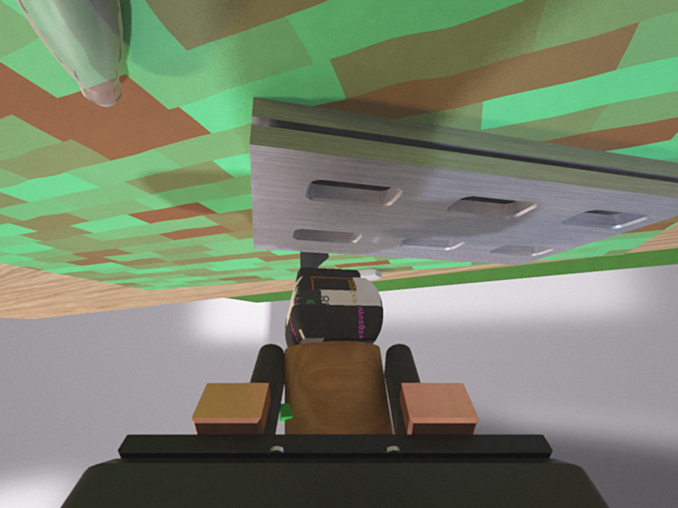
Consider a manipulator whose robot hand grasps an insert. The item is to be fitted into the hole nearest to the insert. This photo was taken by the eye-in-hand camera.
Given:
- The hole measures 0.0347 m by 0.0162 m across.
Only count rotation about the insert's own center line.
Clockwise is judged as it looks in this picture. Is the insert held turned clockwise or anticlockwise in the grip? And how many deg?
clockwise, 13 deg
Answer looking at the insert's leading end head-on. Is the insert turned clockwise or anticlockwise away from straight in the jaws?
anticlockwise
